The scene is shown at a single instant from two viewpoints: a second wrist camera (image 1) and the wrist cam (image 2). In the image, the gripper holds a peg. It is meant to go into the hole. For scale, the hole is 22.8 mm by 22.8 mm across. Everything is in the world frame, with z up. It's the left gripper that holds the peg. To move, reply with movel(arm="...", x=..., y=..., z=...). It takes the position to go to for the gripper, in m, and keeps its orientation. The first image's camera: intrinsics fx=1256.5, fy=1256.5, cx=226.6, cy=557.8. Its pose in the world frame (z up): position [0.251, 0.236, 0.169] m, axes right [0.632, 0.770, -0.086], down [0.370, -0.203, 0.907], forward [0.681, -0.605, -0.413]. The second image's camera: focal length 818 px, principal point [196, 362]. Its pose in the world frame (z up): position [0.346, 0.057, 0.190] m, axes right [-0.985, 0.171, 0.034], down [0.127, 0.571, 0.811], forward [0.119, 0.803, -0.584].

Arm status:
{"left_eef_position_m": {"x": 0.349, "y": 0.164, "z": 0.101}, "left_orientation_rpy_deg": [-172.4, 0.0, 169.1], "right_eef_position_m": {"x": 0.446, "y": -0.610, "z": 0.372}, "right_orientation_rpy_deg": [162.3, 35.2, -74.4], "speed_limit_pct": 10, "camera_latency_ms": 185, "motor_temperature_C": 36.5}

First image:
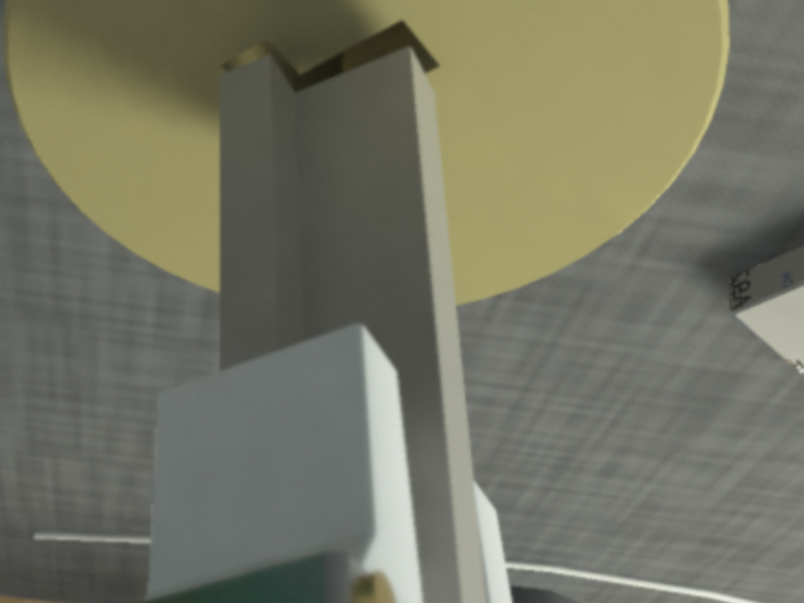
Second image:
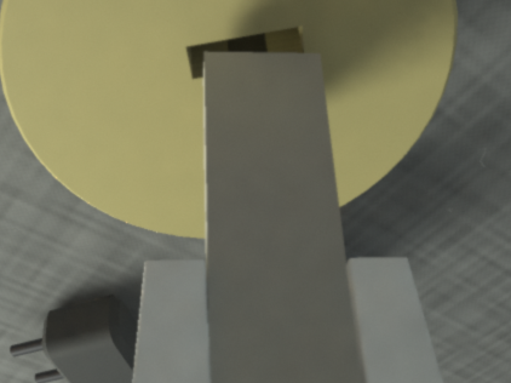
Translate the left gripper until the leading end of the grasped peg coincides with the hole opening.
movel(arm="left", x=0.350, y=0.164, z=0.097)

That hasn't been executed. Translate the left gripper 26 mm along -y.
movel(arm="left", x=0.349, y=0.138, z=0.101)
